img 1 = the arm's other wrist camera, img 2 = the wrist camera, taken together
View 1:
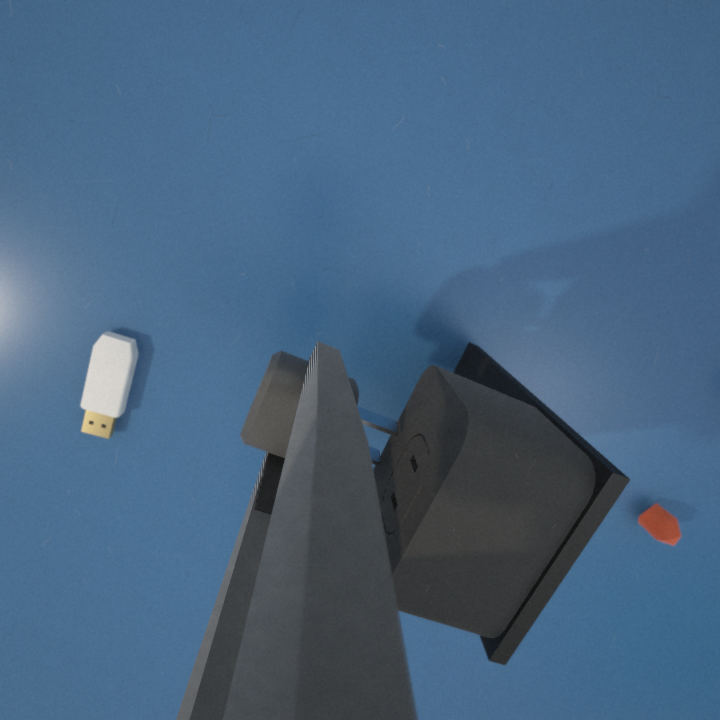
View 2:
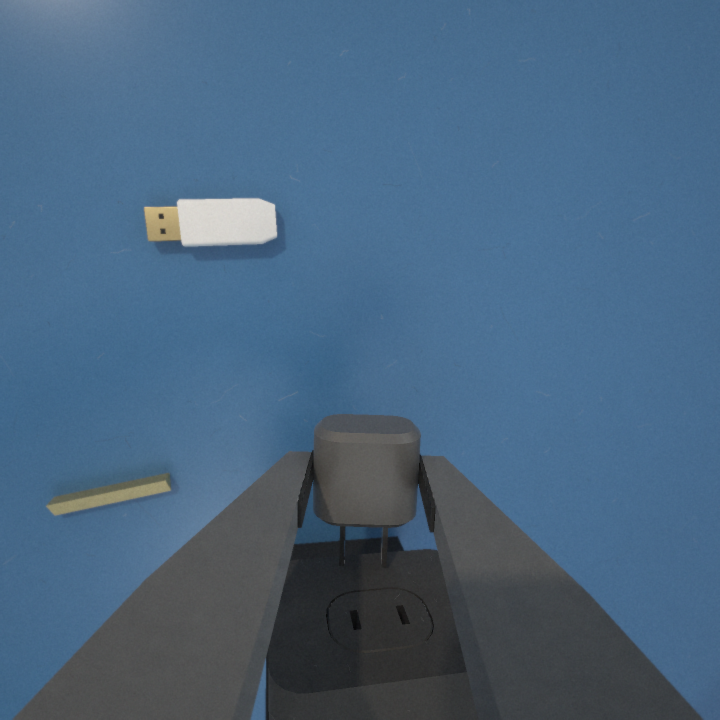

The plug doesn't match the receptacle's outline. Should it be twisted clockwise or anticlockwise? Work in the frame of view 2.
anticlockwise
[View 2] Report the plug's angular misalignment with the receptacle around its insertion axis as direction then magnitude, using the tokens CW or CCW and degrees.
CW 11
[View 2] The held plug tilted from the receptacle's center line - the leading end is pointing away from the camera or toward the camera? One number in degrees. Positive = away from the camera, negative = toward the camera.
0
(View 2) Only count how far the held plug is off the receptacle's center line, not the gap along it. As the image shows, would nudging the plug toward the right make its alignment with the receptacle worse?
No
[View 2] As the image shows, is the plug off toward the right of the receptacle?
No
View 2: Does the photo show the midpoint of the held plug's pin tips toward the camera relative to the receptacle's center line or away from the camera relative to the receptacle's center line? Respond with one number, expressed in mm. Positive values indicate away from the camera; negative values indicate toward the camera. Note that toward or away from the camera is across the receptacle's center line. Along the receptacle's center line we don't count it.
+21.5
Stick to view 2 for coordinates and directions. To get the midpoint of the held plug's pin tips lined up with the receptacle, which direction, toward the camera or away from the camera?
Toward
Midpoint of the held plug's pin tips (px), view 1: (388, 443)
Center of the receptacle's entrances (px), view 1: (403, 482)
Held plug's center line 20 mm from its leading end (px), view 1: (330, 422)
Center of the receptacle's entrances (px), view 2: (379, 617)
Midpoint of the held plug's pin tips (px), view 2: (362, 561)
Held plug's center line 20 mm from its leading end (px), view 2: (364, 501)
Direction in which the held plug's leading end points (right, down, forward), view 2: [-0.03, 0.98, 0.20]
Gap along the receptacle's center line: 1.3 mm
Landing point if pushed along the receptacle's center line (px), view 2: (362, 565)
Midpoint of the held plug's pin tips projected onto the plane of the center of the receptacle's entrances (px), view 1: (391, 445)
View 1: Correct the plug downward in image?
Yes
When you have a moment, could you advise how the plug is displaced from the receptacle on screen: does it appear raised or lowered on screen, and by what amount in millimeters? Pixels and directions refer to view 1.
Raised, 9.0 mm
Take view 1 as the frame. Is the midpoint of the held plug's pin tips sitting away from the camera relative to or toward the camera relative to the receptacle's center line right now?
Away
